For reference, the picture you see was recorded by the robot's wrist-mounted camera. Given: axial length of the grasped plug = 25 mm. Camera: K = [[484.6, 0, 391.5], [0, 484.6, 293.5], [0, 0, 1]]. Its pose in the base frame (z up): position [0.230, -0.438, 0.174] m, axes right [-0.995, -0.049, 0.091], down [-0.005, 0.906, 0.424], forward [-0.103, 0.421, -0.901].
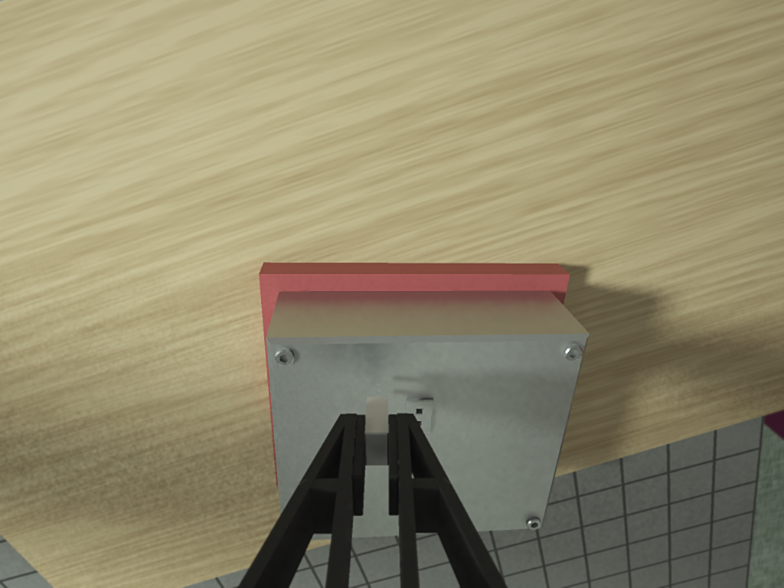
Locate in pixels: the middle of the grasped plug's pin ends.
[378, 392]
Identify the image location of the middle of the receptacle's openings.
[419, 418]
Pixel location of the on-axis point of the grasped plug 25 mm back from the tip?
[376, 449]
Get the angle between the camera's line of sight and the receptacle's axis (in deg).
40°
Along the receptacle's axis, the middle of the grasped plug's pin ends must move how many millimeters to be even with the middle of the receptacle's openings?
3 mm
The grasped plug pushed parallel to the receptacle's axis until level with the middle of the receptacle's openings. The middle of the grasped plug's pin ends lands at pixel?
[377, 385]
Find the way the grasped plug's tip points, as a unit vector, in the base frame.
[-0.08, 0.00, -1.00]
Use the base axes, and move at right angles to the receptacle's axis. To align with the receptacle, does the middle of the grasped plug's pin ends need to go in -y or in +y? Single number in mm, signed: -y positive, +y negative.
-13
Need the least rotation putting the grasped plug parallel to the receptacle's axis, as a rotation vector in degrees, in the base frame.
[0, -5, 0]
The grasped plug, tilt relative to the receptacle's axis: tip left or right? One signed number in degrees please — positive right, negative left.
4
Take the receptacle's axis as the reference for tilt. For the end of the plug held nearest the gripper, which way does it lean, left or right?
left
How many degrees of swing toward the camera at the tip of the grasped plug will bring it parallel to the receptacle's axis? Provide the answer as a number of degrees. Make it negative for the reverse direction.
1
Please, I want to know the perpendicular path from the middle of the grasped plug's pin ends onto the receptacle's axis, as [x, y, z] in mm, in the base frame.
[-14.4, 13.2, 0.0]
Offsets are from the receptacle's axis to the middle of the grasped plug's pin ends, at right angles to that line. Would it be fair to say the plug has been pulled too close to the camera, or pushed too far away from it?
pulled
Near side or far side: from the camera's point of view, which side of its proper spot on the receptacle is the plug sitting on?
Near side
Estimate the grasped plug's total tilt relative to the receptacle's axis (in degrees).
5°
